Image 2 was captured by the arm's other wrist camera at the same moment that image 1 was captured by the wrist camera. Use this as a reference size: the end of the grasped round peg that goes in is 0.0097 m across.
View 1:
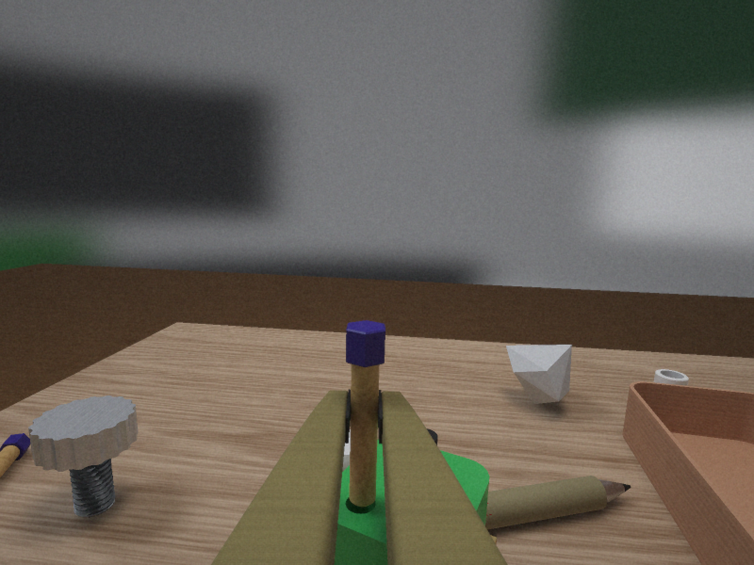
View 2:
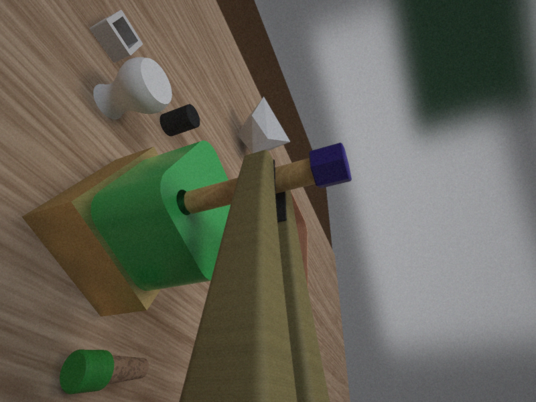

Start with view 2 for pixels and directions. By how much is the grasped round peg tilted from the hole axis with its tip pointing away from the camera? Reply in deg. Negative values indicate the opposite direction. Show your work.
Tip at (188, 203)
50 mm back along its center line: (302, 173)
If it were straight, that would be at (302, 173)
The difference has a component of 0.0 px toward the camera
At about 0.53 px/mm, that's 0.0 / 0.53 = 0.0 mm
Its rear end leans asin(0.0 / 50) = 0° that way
Final answer: 0
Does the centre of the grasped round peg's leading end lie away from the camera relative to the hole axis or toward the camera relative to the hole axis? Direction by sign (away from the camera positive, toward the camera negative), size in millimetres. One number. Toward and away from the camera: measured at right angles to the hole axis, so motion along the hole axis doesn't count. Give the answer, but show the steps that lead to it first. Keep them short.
View 2: tip at (188, 203), hole at (184, 202)
View 1: tip at (362, 500), hole at (360, 503)
Let g be the gap along the axis, d the offset away from view 2's camera, and s the offset downward in view 2
s ≈ 0.7 mm
In view 2 it looks 1.4 mm out along the axis: 0.84 g + 0.54 d = 1.4
In view 1 it looks 0.6 mm across the axis (right is positive): 0.77 d + 0.64 s = 0.6
Solving: g = 1.5 mm, d = 0.2 mm
Final answer: 0.2
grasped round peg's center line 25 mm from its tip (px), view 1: (363, 438)
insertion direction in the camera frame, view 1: [-0.03, 0.98, 0.20]
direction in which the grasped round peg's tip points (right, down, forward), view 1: [-0.03, 0.98, 0.20]
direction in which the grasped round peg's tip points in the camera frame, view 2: [-0.92, 0.22, 0.32]
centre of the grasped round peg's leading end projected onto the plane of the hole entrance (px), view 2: (185, 203)
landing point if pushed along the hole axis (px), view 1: (362, 503)
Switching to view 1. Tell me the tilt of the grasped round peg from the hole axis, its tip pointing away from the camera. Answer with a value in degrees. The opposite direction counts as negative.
0
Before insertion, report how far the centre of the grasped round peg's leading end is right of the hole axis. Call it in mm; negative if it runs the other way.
0.6
